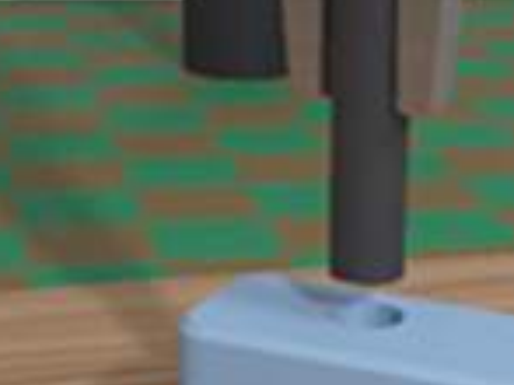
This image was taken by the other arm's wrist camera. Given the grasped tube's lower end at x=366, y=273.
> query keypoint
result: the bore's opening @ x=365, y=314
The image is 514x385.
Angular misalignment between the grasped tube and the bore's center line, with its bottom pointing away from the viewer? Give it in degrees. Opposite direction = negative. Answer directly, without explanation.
0
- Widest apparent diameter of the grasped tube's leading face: 77 px
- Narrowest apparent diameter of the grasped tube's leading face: 25 px
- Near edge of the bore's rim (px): x=364, y=329
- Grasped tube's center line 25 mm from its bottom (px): x=369, y=145
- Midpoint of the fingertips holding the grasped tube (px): x=367, y=102
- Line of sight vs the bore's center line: 70°
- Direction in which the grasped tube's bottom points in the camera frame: [-0.03, 0.91, 0.41]
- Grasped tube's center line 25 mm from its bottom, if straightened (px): x=370, y=145
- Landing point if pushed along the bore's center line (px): x=365, y=315
